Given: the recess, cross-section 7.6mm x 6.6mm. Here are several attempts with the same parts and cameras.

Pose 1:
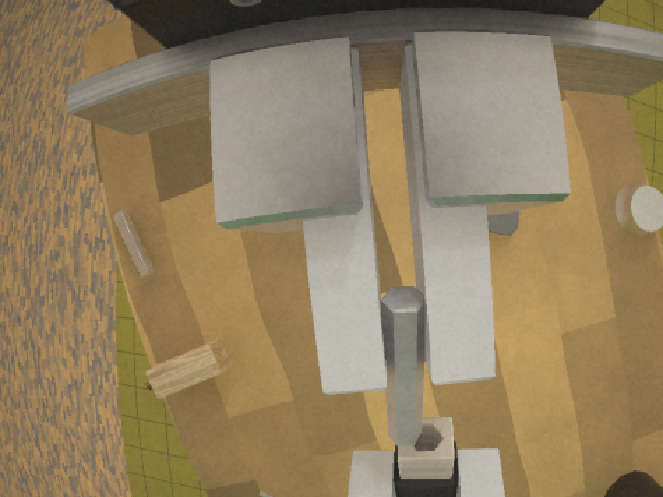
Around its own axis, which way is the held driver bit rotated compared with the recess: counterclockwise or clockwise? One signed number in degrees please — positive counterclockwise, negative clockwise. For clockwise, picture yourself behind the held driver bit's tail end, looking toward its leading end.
5

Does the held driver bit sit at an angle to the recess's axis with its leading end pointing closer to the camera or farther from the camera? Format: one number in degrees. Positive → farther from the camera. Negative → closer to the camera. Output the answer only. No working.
0

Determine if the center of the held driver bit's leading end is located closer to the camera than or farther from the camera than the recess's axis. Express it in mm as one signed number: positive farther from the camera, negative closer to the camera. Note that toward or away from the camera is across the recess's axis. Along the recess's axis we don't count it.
-0.4

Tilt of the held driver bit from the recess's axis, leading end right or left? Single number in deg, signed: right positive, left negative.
-2
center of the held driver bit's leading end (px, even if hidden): (404, 434)
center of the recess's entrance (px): (425, 436)
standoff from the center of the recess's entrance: 1.9 mm

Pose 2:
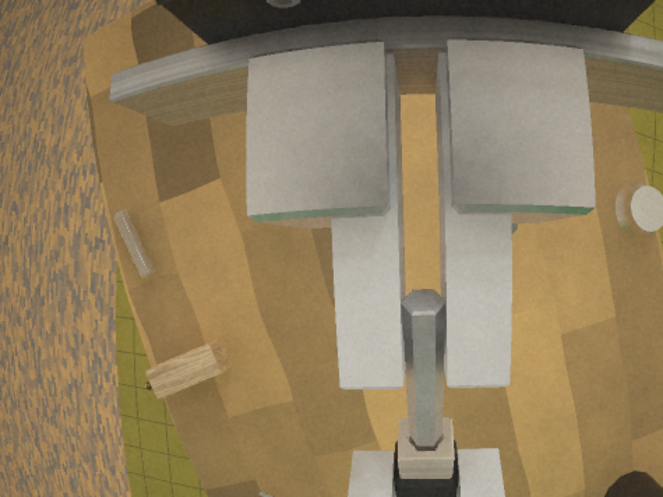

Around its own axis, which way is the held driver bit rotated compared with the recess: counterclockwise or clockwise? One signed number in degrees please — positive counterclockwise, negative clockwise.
0

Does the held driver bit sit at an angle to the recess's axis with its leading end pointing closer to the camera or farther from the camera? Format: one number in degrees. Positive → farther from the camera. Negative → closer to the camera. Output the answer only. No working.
0

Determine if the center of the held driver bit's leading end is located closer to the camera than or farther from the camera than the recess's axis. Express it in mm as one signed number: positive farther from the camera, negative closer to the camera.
0.0

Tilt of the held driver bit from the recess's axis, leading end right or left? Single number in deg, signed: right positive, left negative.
0
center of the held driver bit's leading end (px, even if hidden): (425, 434)
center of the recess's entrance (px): (425, 436)
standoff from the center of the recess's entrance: 0.8 mm

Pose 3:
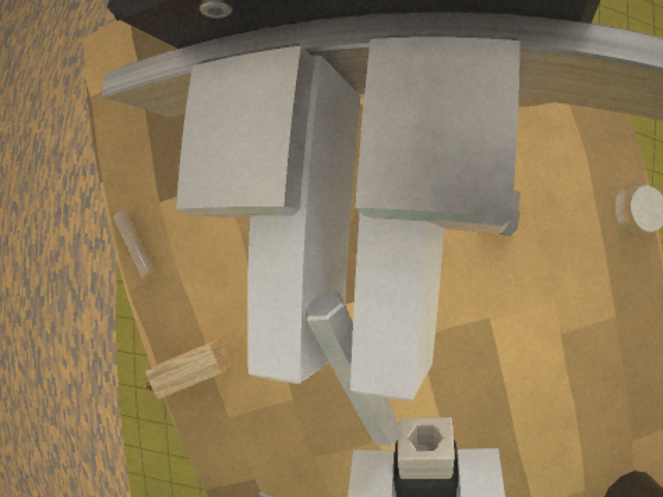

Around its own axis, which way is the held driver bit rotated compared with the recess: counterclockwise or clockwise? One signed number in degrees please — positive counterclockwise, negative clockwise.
-11

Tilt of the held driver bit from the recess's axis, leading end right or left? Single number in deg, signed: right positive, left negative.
11
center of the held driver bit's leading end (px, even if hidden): (387, 434)
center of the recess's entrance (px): (425, 436)
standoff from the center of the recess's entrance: 1.9 mm
